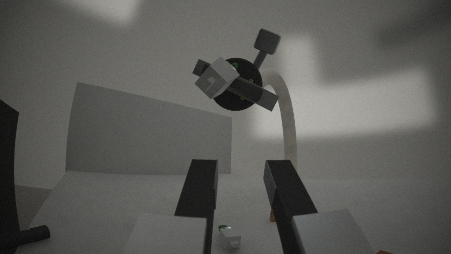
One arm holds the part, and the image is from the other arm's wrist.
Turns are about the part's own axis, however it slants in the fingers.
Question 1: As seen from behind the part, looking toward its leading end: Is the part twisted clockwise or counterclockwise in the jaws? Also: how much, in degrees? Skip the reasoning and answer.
Counterclockwise, 21 deg

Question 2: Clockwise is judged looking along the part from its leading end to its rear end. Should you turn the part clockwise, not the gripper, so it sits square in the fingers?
No
